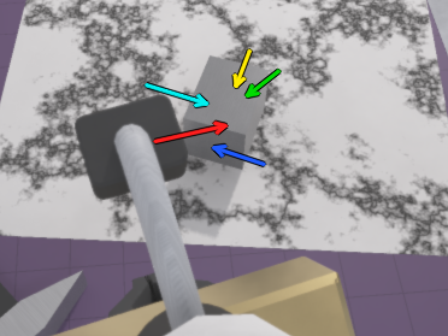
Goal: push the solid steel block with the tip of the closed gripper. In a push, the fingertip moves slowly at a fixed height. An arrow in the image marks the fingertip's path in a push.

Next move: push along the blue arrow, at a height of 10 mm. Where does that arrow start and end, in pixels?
From (263, 164) to (214, 147)

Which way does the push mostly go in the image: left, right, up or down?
left

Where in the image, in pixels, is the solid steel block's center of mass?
(226, 112)

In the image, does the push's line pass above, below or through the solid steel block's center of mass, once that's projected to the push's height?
Below it

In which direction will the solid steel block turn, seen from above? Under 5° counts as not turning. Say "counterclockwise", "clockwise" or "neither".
clockwise
